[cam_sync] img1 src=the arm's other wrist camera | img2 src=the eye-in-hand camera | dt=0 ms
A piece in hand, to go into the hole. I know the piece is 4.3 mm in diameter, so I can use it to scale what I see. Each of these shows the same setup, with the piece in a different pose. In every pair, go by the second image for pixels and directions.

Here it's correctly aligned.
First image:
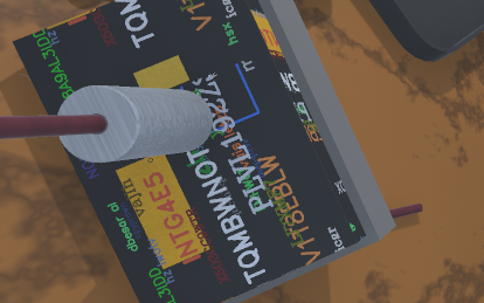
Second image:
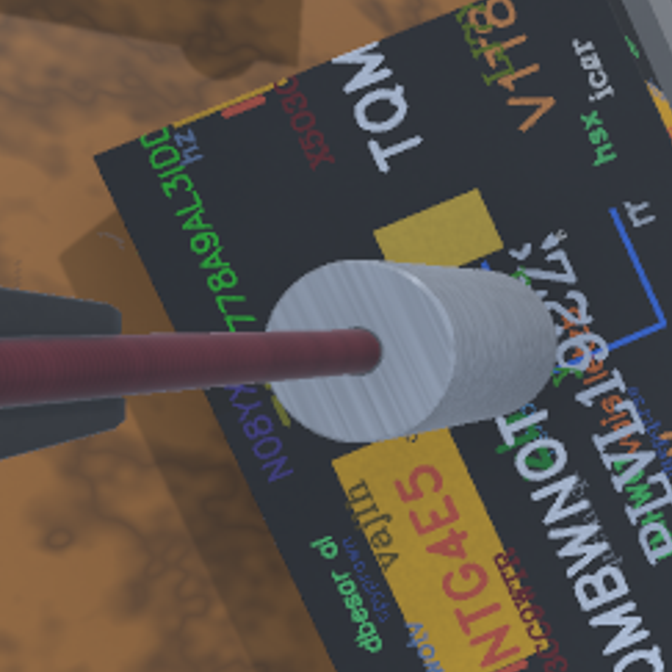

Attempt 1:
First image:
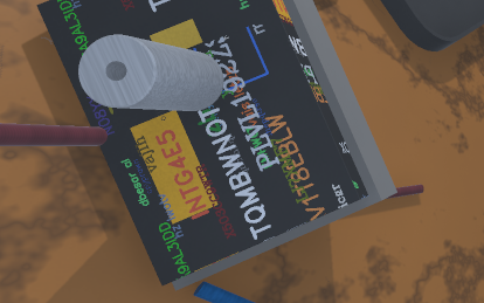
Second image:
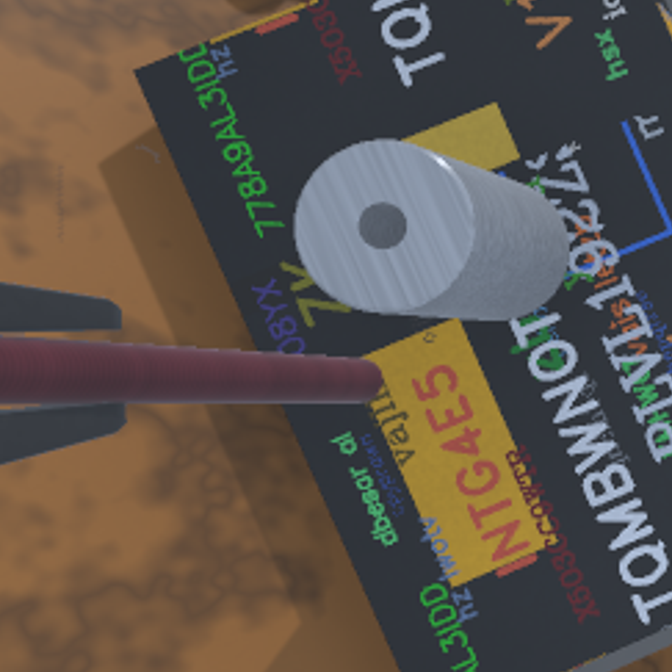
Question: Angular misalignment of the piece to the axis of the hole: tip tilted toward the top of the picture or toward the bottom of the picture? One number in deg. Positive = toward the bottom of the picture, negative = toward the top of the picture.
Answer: 2

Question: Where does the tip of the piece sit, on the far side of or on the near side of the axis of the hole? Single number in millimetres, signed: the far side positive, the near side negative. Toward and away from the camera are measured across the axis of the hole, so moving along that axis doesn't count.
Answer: -3
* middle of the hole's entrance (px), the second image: (382, 225)
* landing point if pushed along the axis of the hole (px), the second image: (394, 379)

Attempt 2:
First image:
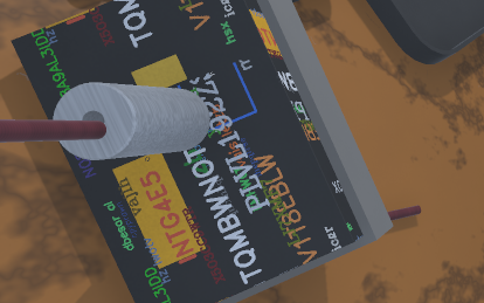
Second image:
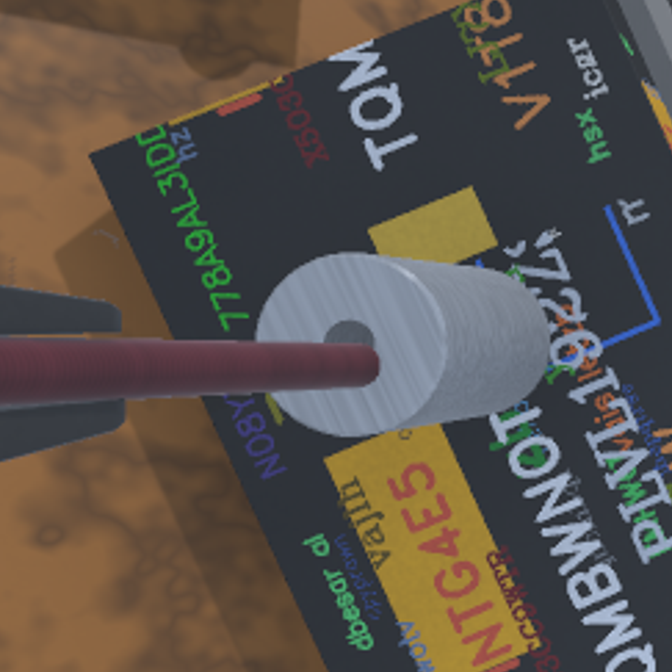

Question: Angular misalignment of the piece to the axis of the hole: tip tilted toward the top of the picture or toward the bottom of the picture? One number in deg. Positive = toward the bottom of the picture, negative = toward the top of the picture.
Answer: 1

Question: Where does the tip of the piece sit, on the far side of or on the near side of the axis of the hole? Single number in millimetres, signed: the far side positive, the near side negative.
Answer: -1
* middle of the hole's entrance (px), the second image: (349, 344)
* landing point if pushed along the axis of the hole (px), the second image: (358, 365)

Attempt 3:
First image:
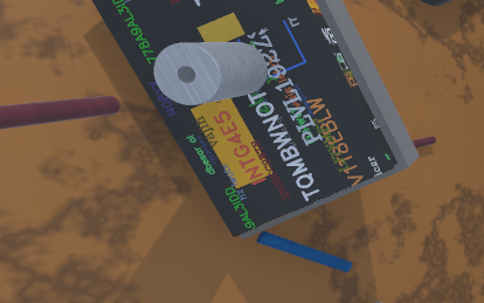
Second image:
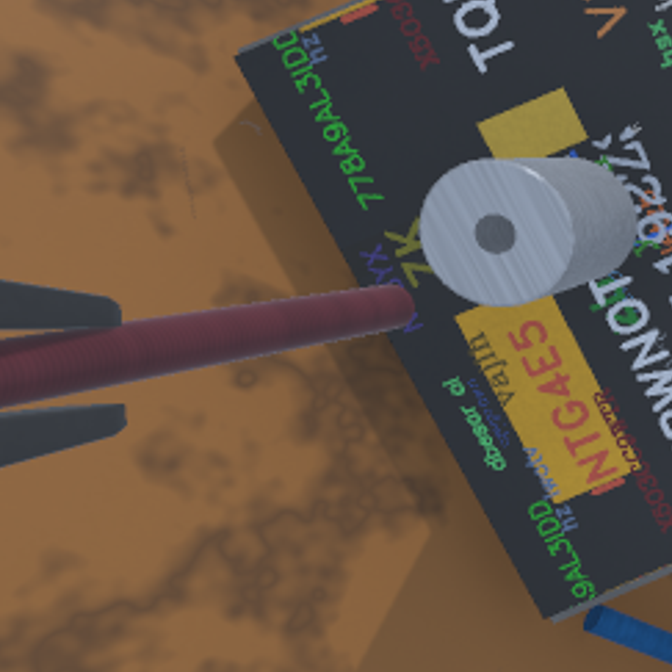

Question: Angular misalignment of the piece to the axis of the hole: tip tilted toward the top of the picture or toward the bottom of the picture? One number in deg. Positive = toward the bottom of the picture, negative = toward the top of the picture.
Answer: 3

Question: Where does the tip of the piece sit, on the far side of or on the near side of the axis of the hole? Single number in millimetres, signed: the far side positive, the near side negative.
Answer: -1
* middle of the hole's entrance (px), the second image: (495, 234)
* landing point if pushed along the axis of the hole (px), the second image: (512, 274)

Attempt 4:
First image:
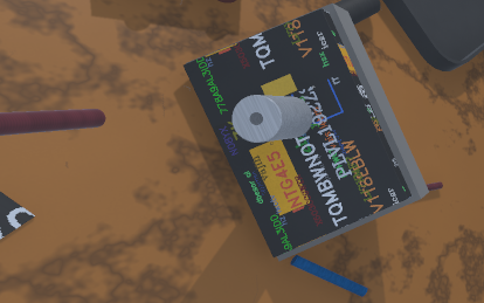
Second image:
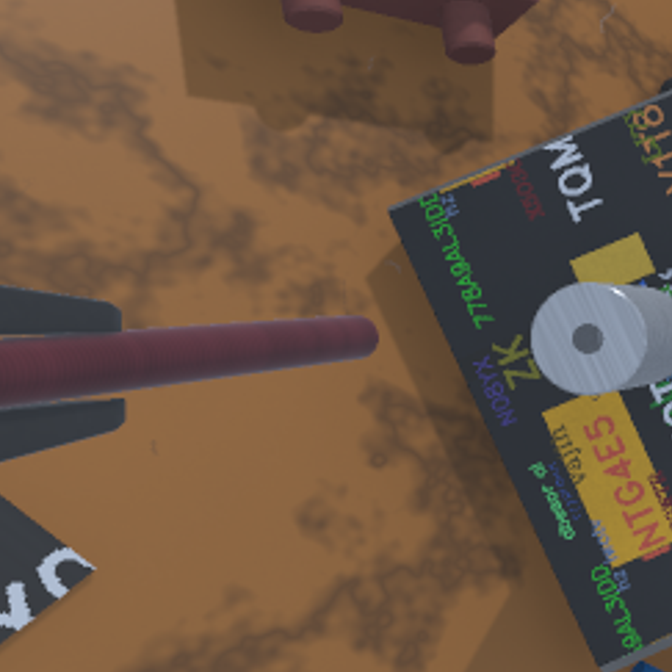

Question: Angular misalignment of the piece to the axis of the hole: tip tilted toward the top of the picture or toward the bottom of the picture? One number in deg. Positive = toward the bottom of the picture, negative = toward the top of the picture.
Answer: -2

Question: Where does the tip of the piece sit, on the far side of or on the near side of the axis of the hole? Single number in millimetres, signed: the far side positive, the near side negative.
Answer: -2
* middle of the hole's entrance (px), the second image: (587, 338)
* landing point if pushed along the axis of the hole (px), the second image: (603, 328)

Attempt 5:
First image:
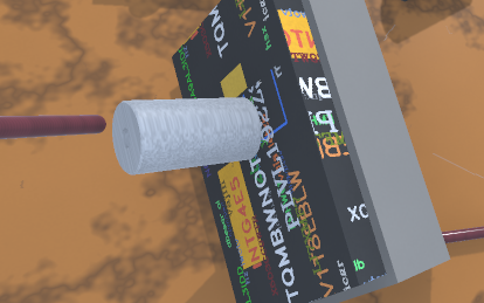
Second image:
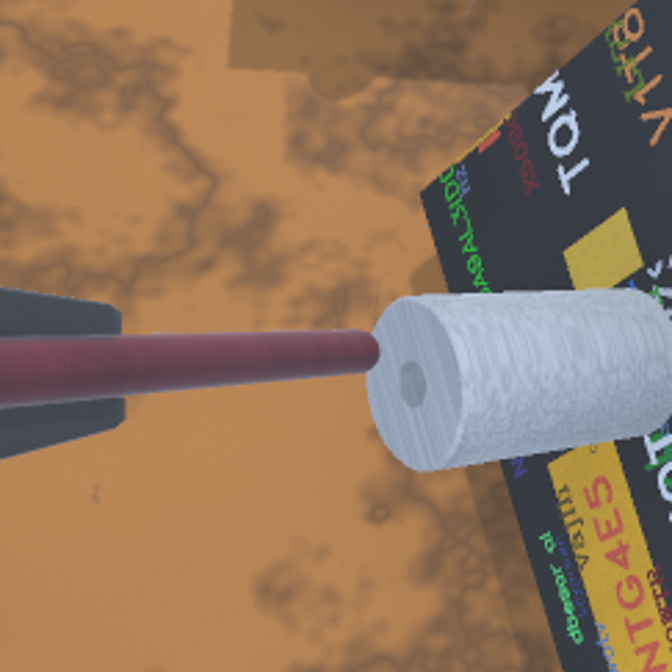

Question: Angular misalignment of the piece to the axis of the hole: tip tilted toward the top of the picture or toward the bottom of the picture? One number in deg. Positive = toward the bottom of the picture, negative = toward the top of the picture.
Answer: 0

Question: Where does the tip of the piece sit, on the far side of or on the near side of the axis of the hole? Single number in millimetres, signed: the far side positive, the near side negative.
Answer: 0
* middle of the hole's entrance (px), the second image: (412, 384)
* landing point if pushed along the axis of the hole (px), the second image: (409, 347)
